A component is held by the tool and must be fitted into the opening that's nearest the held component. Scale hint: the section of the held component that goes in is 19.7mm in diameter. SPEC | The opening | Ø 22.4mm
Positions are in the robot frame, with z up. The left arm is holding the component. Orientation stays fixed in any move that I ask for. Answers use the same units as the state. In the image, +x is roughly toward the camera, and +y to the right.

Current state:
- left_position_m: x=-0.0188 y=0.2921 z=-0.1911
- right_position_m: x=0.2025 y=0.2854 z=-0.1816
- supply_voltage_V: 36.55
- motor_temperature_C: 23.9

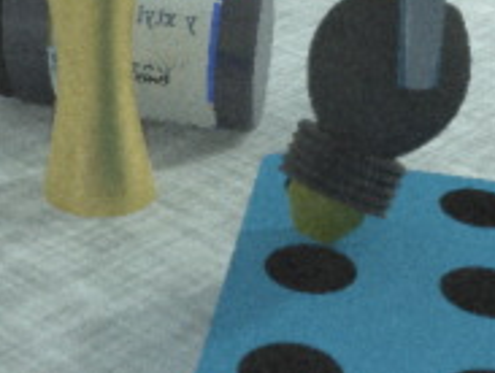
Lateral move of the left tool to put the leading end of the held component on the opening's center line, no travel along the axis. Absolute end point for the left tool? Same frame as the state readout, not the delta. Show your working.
Now at x=-0.0188 y=0.2921 z=-0.1911
Move by x=0.0087 y=0.0008 z=0.0000
x: -0.0188 + 0.0087 = -0.0101
y: 0.2921 + 0.0008 = 0.2929
z: -0.1911 + 0.0000 = -0.1911
Final answer: x=-0.0101 y=0.2929 z=-0.1911

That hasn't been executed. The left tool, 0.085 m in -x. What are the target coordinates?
x=-0.1038 y=0.2921 z=-0.1911
